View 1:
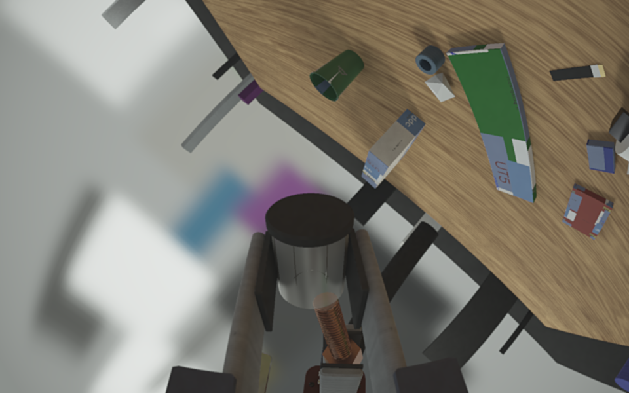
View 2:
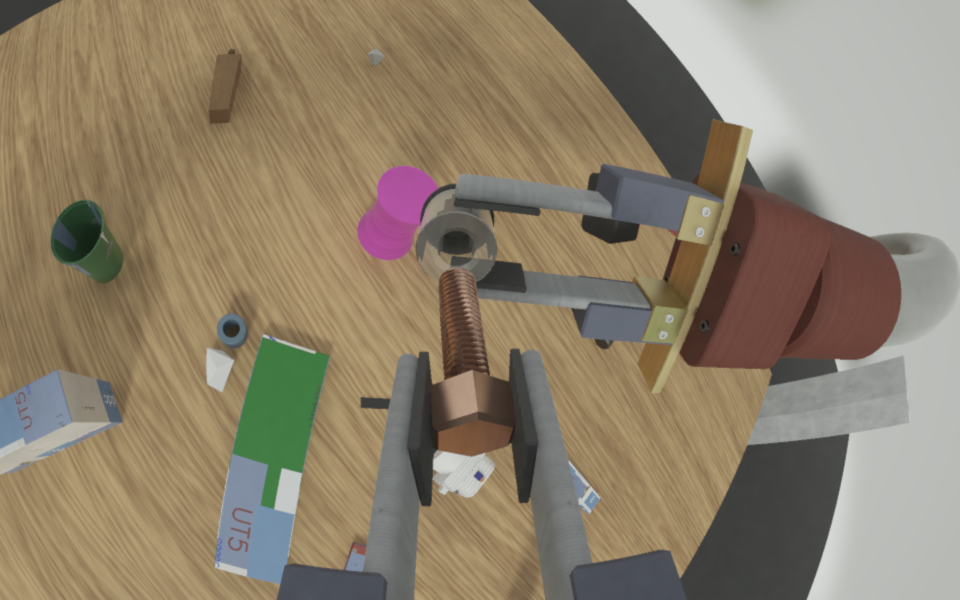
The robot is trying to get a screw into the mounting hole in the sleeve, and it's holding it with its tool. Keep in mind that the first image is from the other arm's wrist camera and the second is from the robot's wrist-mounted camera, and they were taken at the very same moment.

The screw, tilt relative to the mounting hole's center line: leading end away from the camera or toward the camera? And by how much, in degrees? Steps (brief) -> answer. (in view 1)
Leading end at (325, 300)
50 mm back along its center line: (343, 357)
If it were straight, that would be at (323, 352)
The difference has a component of 6.3 px toward the camera
At about 1.45 px/mm, that's 6.3 / 1.45 = 4.3 mm
Its back end leans asin(4.3 / 50) = 5° that way, so its leading end points away from the camera
Final answer: Away, 5 deg
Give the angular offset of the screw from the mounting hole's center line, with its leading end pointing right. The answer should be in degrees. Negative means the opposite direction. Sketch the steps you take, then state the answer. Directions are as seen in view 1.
Leading end at (325, 300)
50 mm back along its center line: (343, 357)
If it were straight, that would be at (323, 352)
The difference has a component of 19.3 px right
At about 1.74 px/mm, that's 19.3 / 1.74 = 11.1 mm
Its back end leans asin(11.1 / 50) = 13° that way, so its leading end points left
Final answer: -13
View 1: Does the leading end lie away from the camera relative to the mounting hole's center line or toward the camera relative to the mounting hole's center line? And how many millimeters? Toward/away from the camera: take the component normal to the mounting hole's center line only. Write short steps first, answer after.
View 1: leading end at (325, 300), mounting hole at (311, 284)
View 2: leading end at (456, 281), mounting hole at (456, 251)
Let g be the gap along the axis, d the offset away from view 1's camera, and s the offset to the right in view 1
s ≈ 5.9 mm
In view 1 it looks 7.7 mm out along the axis: 0.69 g - 0.72 d + 0.03 s = 7.7
In view 2 it looks 0.4 mm across the axis (right is positive): -1.0 d - 0.02 s = 0.4
Solving: g = 10.4 mm, d = -0.5 mm
Final answer: Toward, 0.5 mm
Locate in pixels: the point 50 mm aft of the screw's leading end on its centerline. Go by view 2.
(472, 420)
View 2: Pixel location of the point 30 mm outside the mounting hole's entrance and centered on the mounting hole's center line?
(455, 294)
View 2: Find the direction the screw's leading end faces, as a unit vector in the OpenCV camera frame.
[-0.11, -0.68, 0.72]
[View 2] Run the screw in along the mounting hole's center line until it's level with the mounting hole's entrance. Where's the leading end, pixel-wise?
(456, 267)
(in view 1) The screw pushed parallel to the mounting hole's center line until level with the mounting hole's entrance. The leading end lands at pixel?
(325, 284)
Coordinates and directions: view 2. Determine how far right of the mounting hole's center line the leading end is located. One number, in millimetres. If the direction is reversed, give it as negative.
0.3
